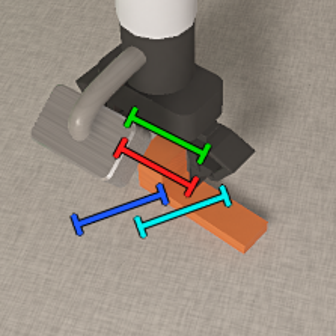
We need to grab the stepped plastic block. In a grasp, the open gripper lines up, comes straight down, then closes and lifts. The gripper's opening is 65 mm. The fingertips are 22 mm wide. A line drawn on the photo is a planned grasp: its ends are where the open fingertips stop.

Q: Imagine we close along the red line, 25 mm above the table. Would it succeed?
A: Yes.
